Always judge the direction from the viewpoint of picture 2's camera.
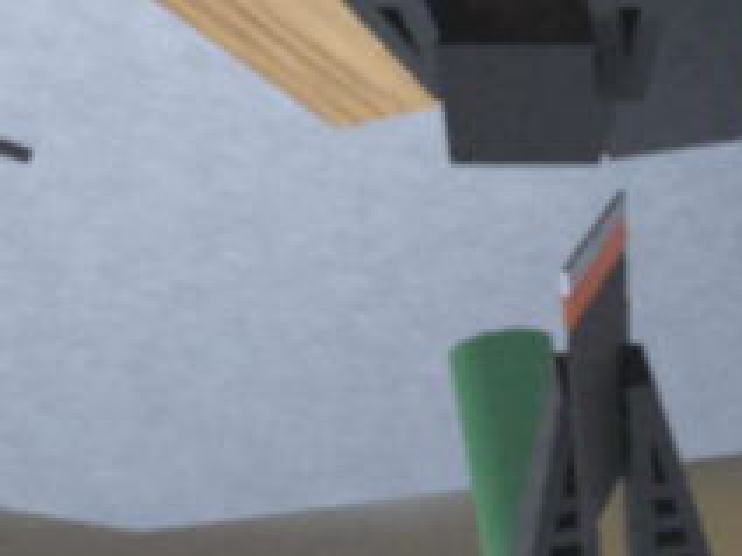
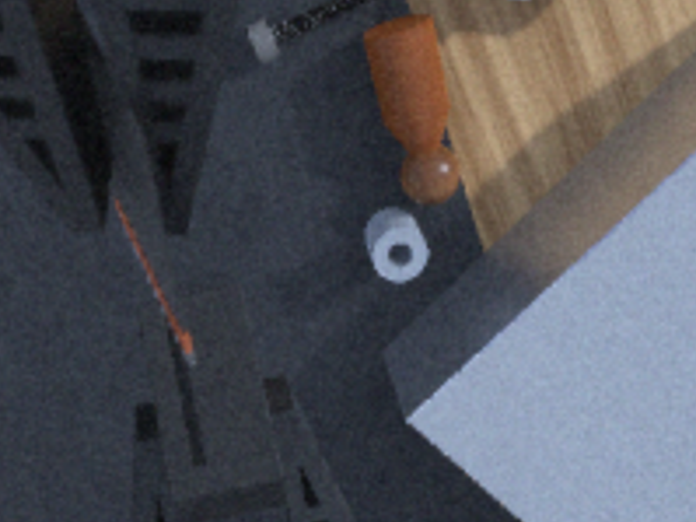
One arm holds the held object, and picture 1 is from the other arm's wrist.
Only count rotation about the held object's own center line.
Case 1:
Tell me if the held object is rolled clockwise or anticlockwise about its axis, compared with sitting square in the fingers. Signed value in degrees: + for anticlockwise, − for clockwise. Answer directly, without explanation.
27
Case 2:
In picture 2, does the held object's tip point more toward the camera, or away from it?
Away
